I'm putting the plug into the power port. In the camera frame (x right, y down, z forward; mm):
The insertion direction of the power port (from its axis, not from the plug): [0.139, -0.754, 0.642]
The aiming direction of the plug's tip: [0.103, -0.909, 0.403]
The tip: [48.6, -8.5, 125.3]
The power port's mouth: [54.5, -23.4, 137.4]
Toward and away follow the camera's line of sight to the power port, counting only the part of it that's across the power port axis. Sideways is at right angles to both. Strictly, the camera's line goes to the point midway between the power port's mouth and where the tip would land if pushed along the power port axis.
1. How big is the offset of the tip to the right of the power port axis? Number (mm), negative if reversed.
-3.0
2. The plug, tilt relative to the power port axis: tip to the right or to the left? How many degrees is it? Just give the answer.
4.6 degrees right
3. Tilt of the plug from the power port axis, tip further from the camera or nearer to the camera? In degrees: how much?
15.9 degrees nearer
